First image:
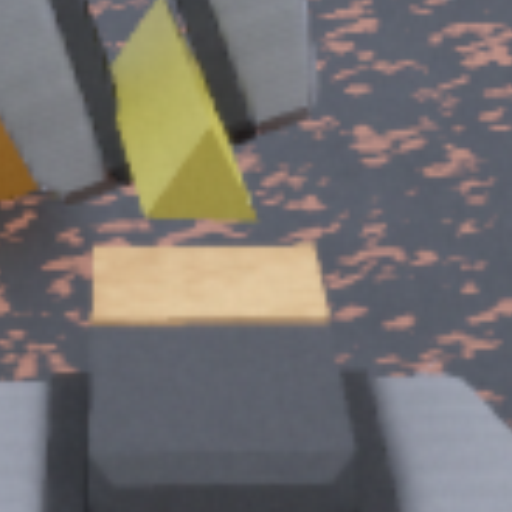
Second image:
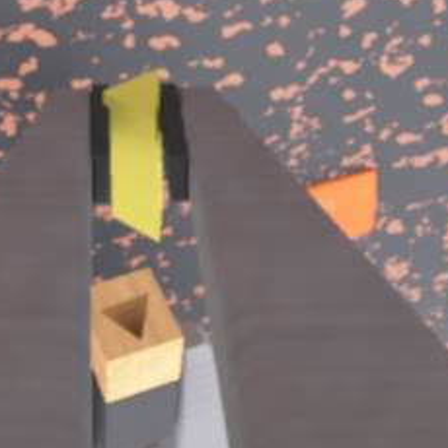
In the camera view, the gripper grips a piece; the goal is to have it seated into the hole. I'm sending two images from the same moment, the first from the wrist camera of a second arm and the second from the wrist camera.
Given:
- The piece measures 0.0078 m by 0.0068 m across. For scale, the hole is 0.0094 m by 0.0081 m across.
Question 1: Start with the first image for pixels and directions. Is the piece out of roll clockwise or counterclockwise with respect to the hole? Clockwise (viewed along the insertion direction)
Counterclockwise

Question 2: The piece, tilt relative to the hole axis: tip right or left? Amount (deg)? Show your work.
Tip at (204,188)
30 mm back along its center line: (157,49)
If it were straight, that would be at (193,77)
The difference has a component of 33.9 px left
At about 13.06 px/mm, that's 33.9 / 13.06 = 2.6 mm
Its back end leans asin(2.6 / 30) = 5° that way, so its tip points right
Answer: Right, 5°

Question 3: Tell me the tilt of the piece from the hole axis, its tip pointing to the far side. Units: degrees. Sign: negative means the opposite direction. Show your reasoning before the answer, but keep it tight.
Tip at (204,188)
30 mm back along its center line: (157,49)
If it were straight, that would be at (193,77)
The difference has a component of 32.4 px to the near side
At about 12.78 px/mm, that's 32.4 / 12.78 = 2.5 mm
Its back end leans asin(2.5 / 30) = 5° that way, so its tip points to the far side
Answer: 5

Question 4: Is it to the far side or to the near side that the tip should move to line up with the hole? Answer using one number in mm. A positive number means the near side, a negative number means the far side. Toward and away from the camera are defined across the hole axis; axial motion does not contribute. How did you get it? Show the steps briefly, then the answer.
The first image: tip at (204,188), hole at (204,362)
The second image: tip at (144,217), hole at (129,313)
Let g be the gap along the axis, d the offset away from the first image's camera, and s the offset to the right in the first image
s ≈ 1.0 mm
In the first image it looks 11.7 mm out along the axis: 0.34 g - 0.94 d + 0.01 s = 11.7
In the second image it looks 13.7 mm out along the axis: 0.54 g + 0.8 d + 0.27 s = 13.7
Solving: g = 28.2 mm, d = -2.2 mm
Answer: -2.2
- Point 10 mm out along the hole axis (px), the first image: (199,308)
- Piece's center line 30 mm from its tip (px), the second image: (139,92)
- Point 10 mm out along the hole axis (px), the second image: (130,278)
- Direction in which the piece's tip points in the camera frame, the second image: [0.04, 0.59, 0.81]
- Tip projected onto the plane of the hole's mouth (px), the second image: (139,324)
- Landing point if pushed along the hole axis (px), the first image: (217,324)
